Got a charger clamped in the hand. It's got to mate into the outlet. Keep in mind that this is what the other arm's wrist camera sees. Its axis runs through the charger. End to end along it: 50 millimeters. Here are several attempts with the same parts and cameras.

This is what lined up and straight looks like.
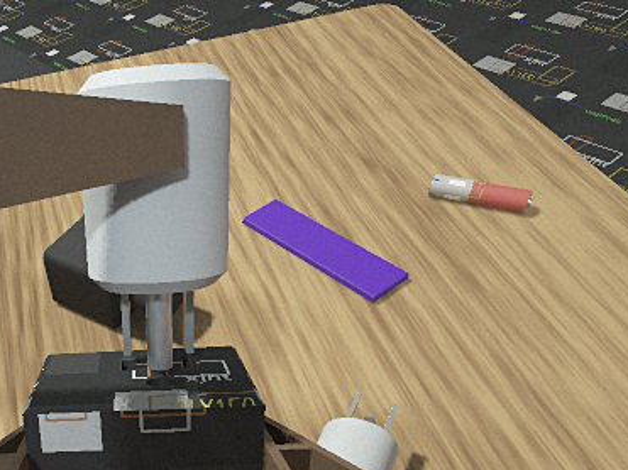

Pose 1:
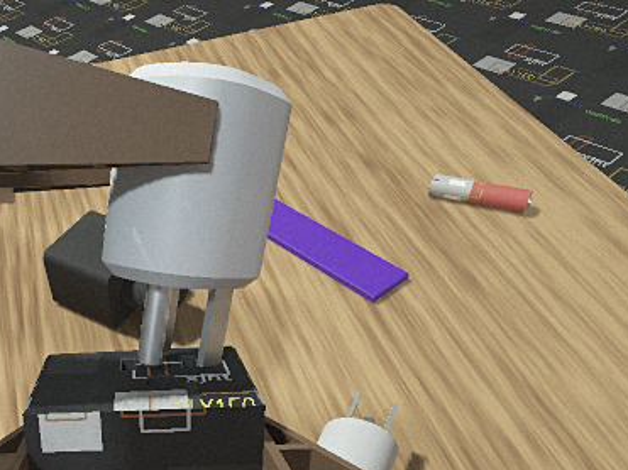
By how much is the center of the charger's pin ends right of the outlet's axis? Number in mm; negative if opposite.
+1.7
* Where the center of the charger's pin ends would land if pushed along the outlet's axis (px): [167, 370]
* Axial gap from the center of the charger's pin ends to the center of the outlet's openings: 2.0 mm

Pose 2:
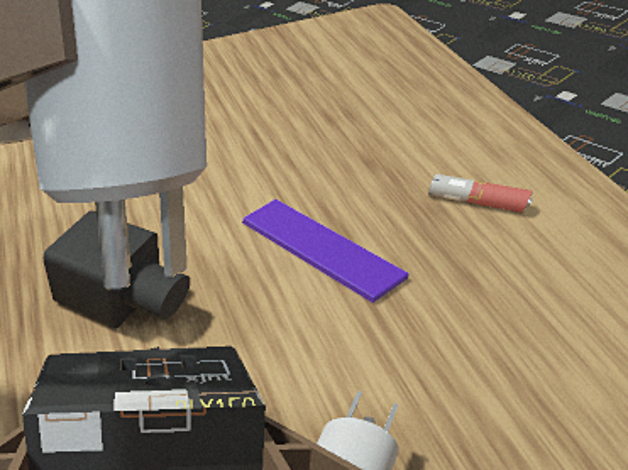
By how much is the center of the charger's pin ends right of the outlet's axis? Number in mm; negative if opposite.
-4.4
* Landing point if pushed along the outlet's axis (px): [137, 372]
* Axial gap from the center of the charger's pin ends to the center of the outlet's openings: 18.7 mm
